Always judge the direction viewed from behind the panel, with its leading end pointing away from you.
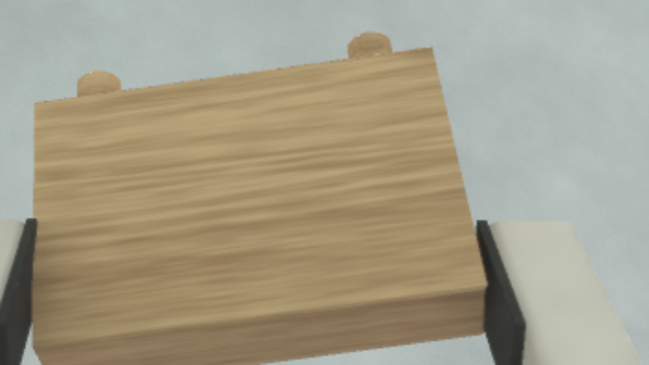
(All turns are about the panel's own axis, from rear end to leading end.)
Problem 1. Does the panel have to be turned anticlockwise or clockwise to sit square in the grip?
Clockwise
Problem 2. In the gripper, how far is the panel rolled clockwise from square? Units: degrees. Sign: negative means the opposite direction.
-7
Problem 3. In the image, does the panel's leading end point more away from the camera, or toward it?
Away
